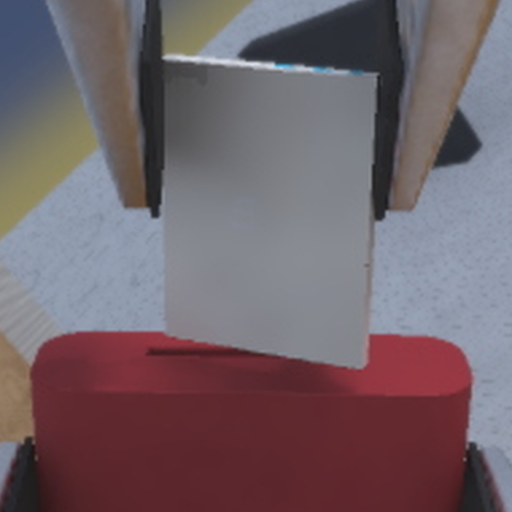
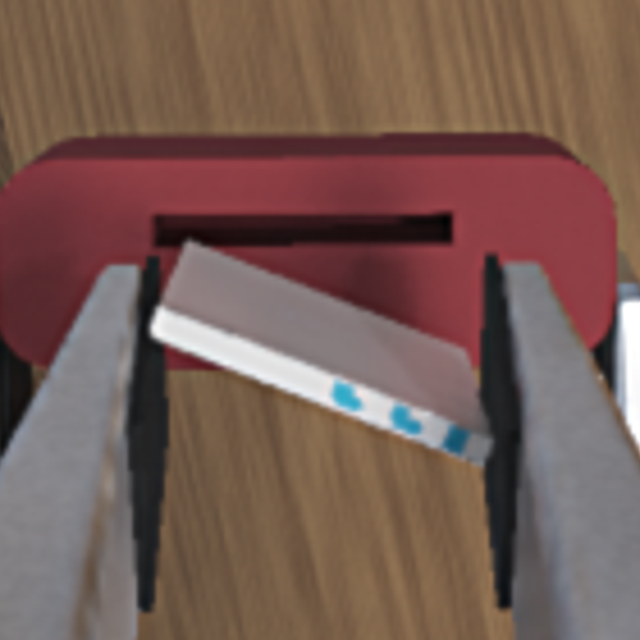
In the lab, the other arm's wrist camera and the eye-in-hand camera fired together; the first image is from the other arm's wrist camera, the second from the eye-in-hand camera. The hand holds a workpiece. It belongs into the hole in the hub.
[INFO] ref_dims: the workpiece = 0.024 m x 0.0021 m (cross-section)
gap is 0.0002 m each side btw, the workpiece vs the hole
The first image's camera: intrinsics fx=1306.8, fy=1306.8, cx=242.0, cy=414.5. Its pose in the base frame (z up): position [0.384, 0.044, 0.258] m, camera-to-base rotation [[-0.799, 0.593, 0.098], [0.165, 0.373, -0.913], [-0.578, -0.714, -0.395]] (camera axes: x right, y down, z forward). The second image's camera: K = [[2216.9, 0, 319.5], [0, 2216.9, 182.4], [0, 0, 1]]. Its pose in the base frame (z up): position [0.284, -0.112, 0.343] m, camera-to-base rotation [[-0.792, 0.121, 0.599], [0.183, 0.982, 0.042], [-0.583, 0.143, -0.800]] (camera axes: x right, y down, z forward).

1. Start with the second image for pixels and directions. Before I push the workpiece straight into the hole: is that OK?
No. Roll the workpiece 22 degrees counterclockwise, as seen from its rear end. Shift the workpiece 1.6 mm left and 5.8 mm up in the image. Then slide it straight in.

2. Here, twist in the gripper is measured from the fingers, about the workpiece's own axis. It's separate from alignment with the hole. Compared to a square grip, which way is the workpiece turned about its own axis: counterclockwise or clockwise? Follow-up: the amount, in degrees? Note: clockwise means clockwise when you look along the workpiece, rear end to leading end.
22 degrees clockwise

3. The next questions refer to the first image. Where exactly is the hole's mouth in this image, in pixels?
(250,352)

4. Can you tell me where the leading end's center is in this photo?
(264,350)

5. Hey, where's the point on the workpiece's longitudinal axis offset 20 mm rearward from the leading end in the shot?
(267,178)

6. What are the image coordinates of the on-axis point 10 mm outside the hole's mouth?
(251,272)

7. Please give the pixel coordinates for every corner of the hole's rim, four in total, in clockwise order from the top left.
(149,346), (352,348), (354,357), (147,355)

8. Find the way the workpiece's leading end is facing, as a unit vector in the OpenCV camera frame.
[-0.01, 0.90, 0.44]

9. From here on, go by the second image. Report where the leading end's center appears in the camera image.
(322,306)

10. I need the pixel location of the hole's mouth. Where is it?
(302,230)

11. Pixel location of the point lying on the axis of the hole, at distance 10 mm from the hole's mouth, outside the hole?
(301,247)

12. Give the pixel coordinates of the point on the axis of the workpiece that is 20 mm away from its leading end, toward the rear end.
(322,353)

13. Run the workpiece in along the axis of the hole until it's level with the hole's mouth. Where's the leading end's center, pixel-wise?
(322,301)

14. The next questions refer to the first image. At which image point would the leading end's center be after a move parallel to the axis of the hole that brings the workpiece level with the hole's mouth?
(263,372)

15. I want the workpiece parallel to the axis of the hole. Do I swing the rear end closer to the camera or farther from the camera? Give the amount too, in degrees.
0 degrees
